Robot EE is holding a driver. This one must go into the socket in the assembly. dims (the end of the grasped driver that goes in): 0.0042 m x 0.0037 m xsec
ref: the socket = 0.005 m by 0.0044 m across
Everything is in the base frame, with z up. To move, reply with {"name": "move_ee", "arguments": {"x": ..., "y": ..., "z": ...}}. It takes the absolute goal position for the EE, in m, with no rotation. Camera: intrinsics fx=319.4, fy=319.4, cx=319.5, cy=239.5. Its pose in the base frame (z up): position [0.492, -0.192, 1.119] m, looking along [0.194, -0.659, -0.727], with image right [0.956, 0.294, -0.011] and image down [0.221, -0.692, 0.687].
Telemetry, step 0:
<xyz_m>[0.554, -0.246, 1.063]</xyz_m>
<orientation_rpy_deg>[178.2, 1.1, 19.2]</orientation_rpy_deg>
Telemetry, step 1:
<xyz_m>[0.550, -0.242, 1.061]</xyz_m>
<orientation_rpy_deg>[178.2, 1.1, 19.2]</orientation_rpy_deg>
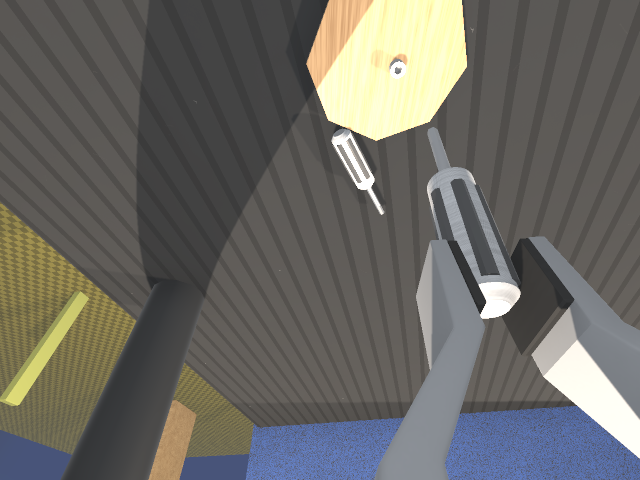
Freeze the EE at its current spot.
{"name": "move_ee", "arguments": {"x": 0.550, "y": -0.242, "z": 1.061}}
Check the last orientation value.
[178.2, 1.1, 19.2]
